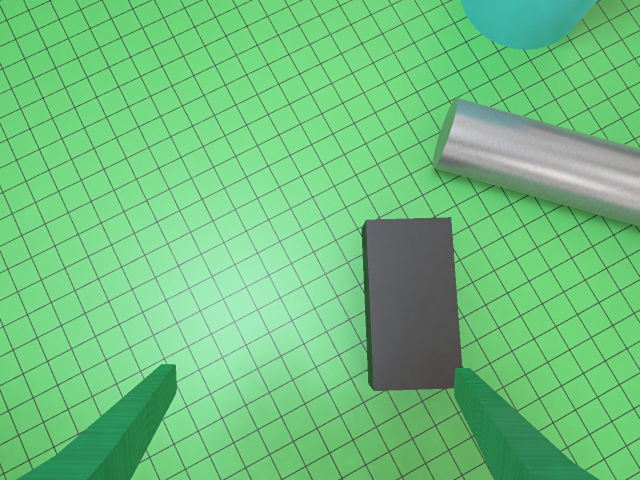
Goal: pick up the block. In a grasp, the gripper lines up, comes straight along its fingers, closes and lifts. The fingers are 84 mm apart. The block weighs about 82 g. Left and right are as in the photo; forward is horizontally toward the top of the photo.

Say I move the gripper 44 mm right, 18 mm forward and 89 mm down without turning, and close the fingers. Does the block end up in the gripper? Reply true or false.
true
